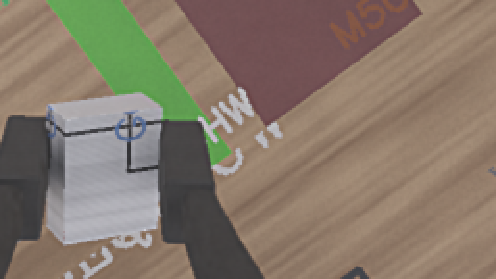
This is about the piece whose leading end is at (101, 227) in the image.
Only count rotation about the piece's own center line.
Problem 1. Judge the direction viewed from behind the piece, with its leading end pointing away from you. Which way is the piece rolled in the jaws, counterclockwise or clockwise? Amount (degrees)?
counterclockwise, 25°

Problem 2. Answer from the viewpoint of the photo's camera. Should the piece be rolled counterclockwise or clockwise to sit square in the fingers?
clockwise

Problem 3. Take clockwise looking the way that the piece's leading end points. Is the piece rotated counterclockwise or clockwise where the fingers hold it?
counterclockwise

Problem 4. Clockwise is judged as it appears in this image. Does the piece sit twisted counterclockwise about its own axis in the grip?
yes
